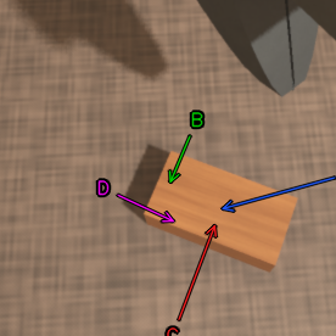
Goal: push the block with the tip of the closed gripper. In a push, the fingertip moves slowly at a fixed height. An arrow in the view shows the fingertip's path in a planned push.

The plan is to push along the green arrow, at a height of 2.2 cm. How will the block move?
It slides, and turns counterclockwise by about 25° (seen from above).

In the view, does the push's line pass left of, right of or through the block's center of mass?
Left of it

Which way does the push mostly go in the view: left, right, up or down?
down
